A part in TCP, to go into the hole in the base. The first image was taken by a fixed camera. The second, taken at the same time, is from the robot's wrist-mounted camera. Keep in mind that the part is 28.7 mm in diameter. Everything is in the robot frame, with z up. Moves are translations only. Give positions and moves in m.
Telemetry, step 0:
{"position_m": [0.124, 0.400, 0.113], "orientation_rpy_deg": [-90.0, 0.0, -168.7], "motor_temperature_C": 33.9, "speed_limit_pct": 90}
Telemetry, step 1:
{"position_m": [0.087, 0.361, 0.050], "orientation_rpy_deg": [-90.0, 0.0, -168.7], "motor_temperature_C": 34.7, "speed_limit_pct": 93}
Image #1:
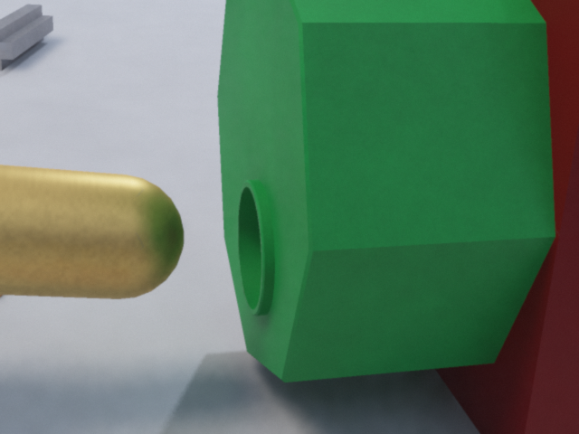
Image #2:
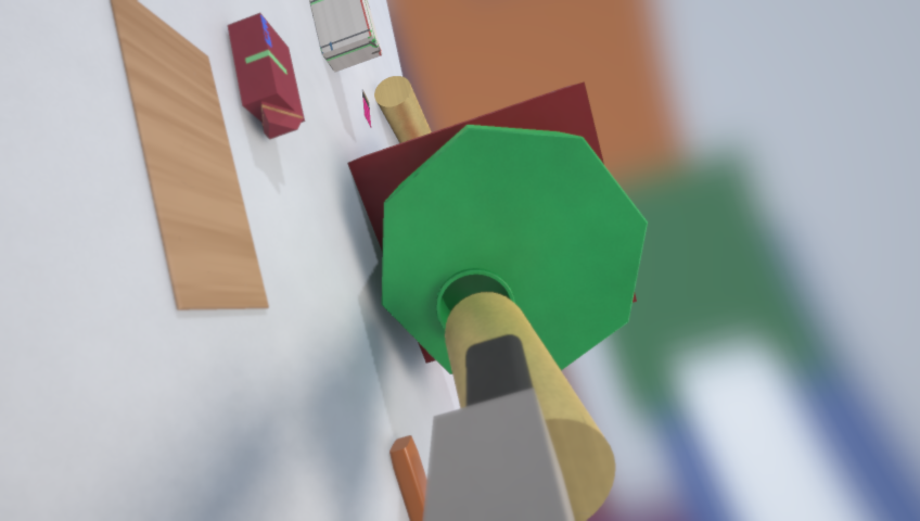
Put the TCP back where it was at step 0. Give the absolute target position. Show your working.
Now at [0.087, 0.361, 0.050]
Move by [0.037, 0.039, 0.063]
x: 0.087 + 0.037 = 0.124
y: 0.361 + 0.039 = 0.400
z: 0.050 + 0.063 = 0.113
So: [0.124, 0.400, 0.113]
